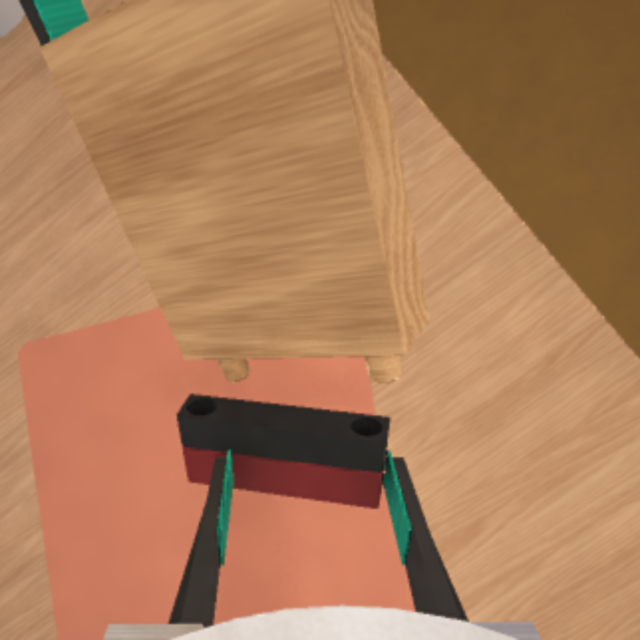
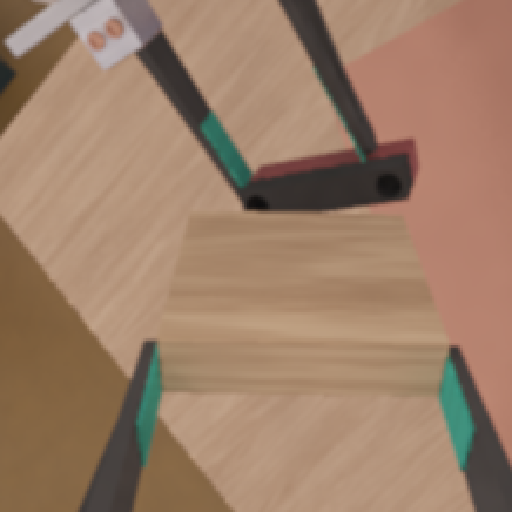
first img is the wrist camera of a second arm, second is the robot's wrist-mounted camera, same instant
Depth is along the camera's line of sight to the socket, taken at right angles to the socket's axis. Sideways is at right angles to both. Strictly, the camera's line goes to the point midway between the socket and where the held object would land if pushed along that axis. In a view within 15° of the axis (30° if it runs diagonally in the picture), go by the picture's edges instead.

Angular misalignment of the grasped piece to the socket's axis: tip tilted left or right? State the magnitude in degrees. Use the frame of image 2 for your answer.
left, 13°
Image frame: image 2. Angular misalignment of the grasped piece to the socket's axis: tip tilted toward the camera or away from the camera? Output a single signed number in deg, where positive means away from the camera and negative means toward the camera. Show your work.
Tip at (295, 222)
50 mm back along its center line: (298, 303)
If it were straight, that would be at (243, 311)
The difference has a component of 29.7 px toward the camera
At about 3.04 px/mm, that's 29.7 / 3.04 = 9.8 mm
Its back end leans asin(9.8 / 50) = 11° that way, so its tip points away from the camera
Final answer: +11
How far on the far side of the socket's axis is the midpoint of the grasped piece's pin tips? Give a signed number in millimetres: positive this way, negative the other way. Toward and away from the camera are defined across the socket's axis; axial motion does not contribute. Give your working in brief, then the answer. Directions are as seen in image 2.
Image 2: tip at (295, 222), socket at (320, 196)
Image 1: tip at (307, 376), socket at (282, 416)
Let g be the gap along the axis, d the offset away from image 2's camera, and s the offset to the right in image 2
s ≈ -2.9 mm
In image 2 it looks 10.6 mm out along the axis: 0.48 g + 0.87 d + 0.01 s = 10.6
In image 1 it looks 9.9 mm out along the axis: 0.82 g + 0.31 d + 0.48 s = 9.9
Solving: g = 11.6 mm, d = 5.8 mm
Final answer: +5.8
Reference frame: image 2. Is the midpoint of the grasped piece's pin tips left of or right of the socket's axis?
left
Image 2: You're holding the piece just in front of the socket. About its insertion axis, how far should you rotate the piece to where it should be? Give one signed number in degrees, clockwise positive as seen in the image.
-17°
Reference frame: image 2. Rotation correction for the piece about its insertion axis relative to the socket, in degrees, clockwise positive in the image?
-17
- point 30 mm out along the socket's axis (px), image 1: (279, 308)
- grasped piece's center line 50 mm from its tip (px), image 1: (235, 160)
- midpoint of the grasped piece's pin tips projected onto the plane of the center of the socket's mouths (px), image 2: (304, 206)
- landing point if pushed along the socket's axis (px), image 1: (306, 414)
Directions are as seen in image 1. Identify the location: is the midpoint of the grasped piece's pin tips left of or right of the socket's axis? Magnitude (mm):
right, 6.4 mm
